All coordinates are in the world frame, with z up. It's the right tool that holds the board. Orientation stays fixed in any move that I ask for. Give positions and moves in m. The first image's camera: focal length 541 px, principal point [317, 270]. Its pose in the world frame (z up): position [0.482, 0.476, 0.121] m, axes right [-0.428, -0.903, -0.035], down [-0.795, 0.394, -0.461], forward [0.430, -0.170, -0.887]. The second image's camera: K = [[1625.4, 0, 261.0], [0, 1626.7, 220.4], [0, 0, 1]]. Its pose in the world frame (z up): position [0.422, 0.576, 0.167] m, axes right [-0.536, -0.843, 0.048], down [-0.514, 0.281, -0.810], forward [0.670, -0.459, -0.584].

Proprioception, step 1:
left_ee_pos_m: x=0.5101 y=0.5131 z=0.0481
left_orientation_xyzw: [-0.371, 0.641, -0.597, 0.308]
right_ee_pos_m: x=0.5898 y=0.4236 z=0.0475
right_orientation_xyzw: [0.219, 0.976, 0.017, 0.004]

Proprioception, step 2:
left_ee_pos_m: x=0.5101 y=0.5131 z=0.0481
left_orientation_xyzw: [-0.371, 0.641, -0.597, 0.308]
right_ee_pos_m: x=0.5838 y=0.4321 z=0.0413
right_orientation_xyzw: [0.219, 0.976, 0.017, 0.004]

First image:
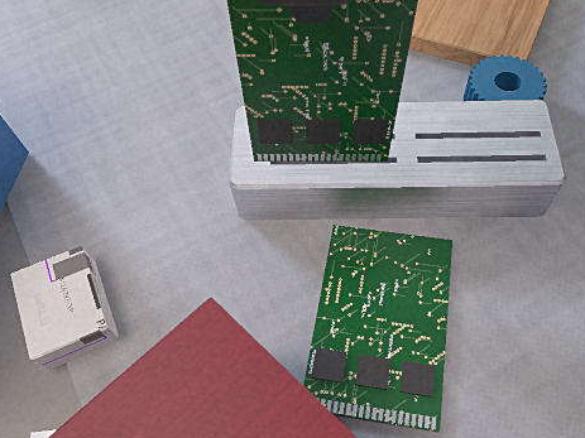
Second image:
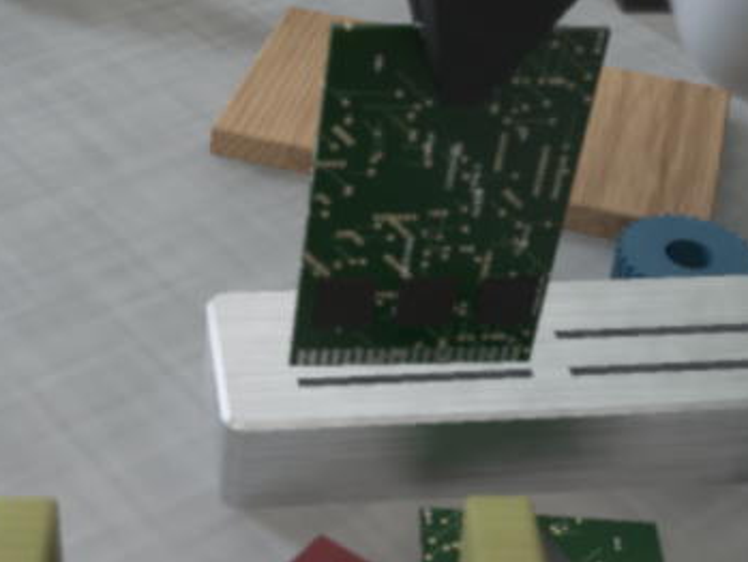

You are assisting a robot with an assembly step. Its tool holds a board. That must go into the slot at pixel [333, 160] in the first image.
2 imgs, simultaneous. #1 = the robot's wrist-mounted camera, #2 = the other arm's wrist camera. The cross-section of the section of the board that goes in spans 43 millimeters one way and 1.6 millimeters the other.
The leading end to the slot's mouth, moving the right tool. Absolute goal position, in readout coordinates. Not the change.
x=0.5896 y=0.4248 z=0.0302
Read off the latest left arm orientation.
[-0.371, 0.641, -0.597, 0.308]
